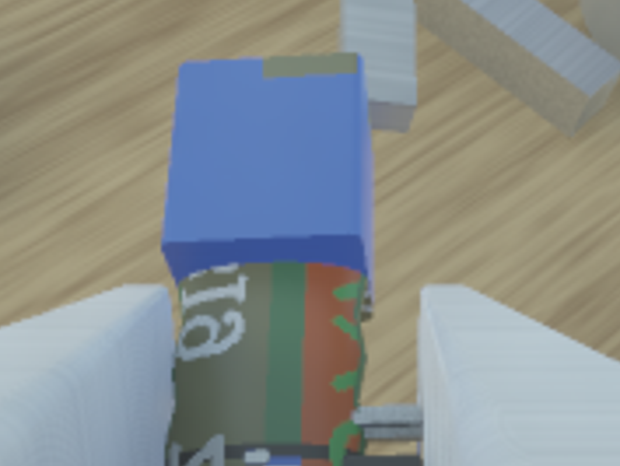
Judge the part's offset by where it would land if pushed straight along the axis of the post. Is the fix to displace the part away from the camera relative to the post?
Yes
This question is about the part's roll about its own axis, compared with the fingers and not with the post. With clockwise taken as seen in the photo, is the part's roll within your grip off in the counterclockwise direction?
Yes
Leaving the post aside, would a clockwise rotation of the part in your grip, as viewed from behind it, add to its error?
No
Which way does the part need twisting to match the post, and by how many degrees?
Clockwise, 15°
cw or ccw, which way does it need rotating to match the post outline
cw
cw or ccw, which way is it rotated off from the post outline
ccw
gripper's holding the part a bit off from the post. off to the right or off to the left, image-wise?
to the left
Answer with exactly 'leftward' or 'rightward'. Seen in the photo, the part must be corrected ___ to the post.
rightward
